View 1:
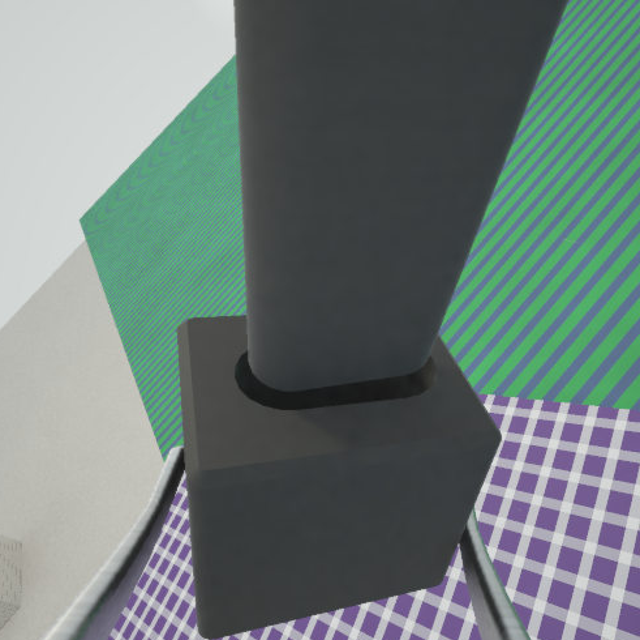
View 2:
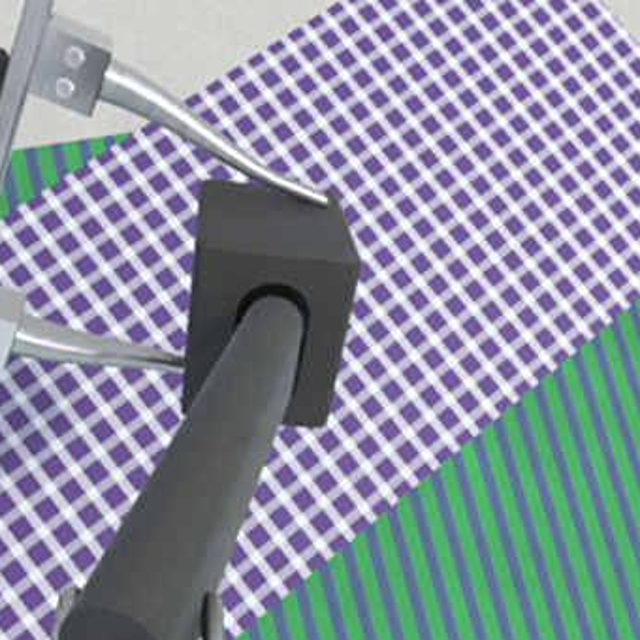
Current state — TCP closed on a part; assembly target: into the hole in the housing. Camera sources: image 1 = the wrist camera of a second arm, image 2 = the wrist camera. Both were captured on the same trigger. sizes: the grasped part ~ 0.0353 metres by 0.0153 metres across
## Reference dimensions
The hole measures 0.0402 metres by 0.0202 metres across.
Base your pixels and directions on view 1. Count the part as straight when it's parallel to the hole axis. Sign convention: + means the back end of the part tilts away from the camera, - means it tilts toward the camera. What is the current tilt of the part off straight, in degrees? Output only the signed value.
-15.0
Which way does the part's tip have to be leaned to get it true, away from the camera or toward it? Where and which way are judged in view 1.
Toward
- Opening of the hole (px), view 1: [340, 367]
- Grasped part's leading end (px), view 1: [342, 349]
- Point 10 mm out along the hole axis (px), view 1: [346, 326]
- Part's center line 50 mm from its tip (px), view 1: [386, 107]
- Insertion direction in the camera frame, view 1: [-0.16, 0.79, 0.59]
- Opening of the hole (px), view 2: [267, 349]
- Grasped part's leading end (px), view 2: [268, 357]
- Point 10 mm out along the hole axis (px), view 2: [269, 367]
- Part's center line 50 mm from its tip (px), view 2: [225, 449]
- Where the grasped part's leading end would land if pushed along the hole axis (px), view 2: [267, 349]
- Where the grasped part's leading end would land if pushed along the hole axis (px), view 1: [339, 367]
